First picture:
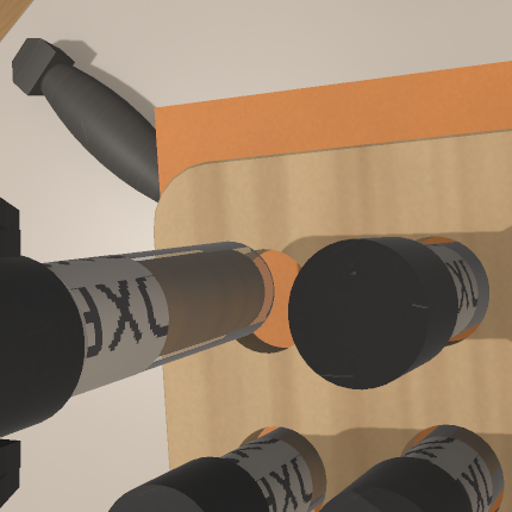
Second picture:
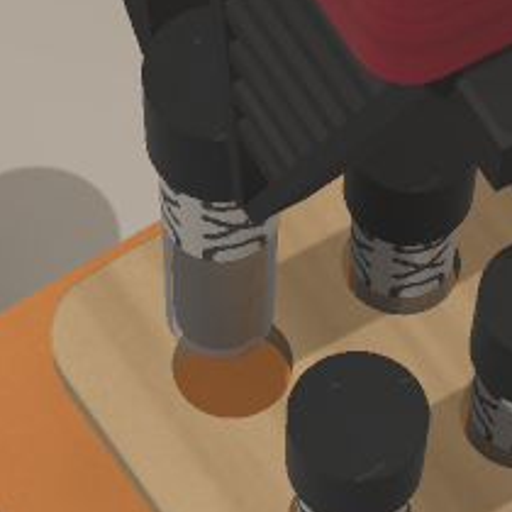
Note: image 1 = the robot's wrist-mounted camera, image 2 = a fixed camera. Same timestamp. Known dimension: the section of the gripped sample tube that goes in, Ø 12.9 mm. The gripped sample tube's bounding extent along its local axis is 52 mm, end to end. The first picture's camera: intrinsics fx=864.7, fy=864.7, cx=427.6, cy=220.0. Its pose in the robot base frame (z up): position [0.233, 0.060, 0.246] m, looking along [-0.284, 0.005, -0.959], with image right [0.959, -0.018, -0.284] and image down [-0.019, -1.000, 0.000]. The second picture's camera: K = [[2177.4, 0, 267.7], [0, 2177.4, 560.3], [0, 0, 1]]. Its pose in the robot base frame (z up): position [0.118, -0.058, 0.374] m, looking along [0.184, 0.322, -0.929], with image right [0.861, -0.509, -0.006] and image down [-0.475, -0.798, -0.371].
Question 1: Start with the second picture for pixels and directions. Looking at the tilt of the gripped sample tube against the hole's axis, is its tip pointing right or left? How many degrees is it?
Left, 1.6°
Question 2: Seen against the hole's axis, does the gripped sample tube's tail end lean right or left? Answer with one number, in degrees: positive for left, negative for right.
-1.6
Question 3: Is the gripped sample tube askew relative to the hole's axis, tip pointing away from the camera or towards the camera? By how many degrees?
Away, 1.6°
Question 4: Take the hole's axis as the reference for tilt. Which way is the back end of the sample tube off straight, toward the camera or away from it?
Toward the camera, by 1.6°.
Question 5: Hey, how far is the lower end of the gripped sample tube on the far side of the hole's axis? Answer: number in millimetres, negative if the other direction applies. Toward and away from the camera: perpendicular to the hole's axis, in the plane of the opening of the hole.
2.1
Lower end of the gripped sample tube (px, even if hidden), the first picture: (233, 289)
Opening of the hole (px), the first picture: (265, 301)
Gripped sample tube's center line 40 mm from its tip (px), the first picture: (14, 339)
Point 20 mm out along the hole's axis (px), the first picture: (189, 315)
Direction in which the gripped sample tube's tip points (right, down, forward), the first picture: [0.27, -0.04, 0.96]
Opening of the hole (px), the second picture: (232, 363)
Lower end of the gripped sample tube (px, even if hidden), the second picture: (219, 315)
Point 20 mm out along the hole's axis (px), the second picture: (228, 284)
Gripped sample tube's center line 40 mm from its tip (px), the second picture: (220, 138)
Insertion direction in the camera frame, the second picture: [0.01, 0.37, 0.93]
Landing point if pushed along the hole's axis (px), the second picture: (221, 349)
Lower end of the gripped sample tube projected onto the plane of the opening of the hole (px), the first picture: (264, 284)
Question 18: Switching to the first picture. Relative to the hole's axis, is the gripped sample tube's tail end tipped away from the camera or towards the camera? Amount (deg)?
Towards, 0.3°
